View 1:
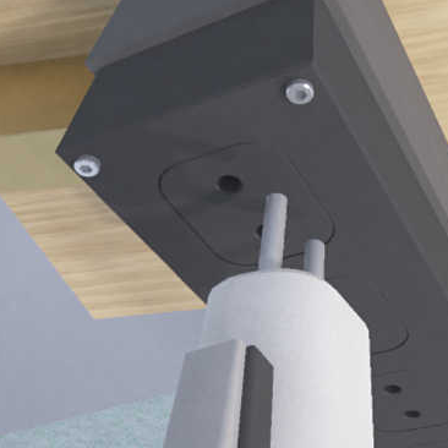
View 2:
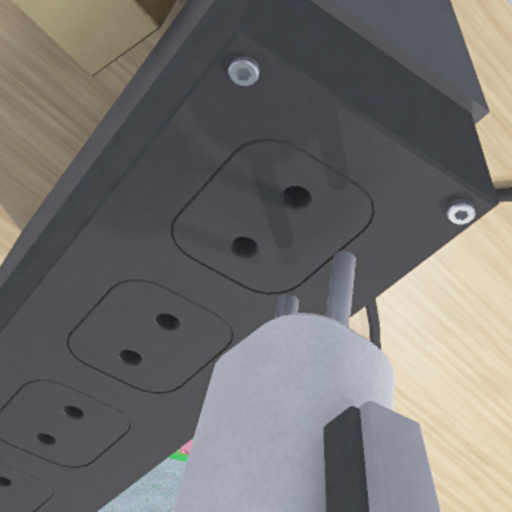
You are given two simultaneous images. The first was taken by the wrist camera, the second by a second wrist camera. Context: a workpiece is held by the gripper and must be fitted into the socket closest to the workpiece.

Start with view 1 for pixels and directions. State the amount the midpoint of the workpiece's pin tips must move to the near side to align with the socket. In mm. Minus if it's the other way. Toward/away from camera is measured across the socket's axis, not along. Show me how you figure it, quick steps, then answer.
View 1: tip at (296, 221), socket at (248, 209)
View 2: tip at (316, 278), socket at (269, 223)
Let g be the gap along the axis, d the offset away from view 1's camera, and s the offset to the right in view 1
s ≈ 11.0 mm
In view 1 it looks 1.3 mm out along the axis: 0.8 g + 0.6 d - 0.03 s = 1.3
In view 2 it looks 11.1 mm across the axis (right is positive): -0.85 d + 0.52 s = 11.1
Solving: g = 6.8 mm, d = -6.3 mm
Answer: -6.3
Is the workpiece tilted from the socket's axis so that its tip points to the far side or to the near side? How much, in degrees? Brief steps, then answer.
Tip at (296, 221)
30 mm back along its center line: (286, 377)
If it were straight, that would be at (291, 371)
The difference has a component of 7.7 px to the far side
At about 2.83 px/mm, that's 7.7 / 2.83 = 2.7 mm
Its tail end leans asin(2.7 / 30) = 5° that way, so its tip points to the near side
Answer: 5° to the near side
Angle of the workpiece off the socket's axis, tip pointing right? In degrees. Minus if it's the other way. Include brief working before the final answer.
Tip at (296, 221)
30 mm back along its center line: (286, 377)
If it were straight, that would be at (291, 371)
The difference has a component of 3.8 px left
At about 5.75 px/mm, that's 3.8 / 5.75 = 0.7 mm
Its tail end leans asin(0.7 / 30) = 1° that way, so its tip points right
Answer: +1
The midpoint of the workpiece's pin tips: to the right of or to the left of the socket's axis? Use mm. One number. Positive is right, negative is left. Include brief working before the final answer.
Tip at (296, 221), socket at (248, 209)
Gap along the axis ≈ 6.9 mm
Pushed straight in, it lands at (297, 195)
Its miss has a component of 47.3 px right
Scale that way ≈ 4.29 px/mm
Offset = 47.3 / 4.29 = 11.0 mm
Answer: +11.0
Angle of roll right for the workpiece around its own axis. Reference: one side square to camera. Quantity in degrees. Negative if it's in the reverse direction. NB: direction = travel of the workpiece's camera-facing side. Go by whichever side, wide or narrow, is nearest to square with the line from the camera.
-28
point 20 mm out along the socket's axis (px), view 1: (238, 292)
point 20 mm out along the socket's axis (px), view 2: (256, 308)
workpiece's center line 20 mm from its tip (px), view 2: (300, 374)
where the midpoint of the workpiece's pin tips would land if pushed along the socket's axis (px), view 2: (317, 251)
